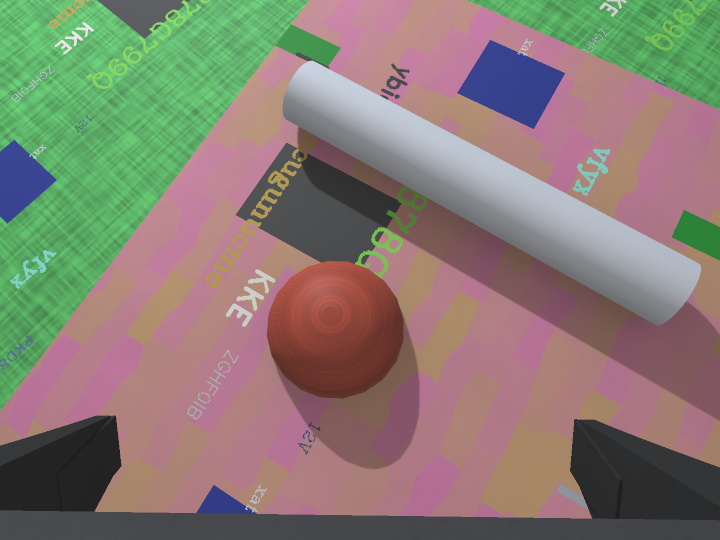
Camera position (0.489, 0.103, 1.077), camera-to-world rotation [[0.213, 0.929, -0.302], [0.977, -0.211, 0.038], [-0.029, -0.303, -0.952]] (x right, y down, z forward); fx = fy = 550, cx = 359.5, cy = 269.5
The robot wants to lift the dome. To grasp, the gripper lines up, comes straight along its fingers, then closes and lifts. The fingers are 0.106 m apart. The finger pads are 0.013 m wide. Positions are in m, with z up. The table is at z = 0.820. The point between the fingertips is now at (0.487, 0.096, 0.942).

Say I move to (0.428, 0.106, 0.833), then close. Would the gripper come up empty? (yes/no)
no
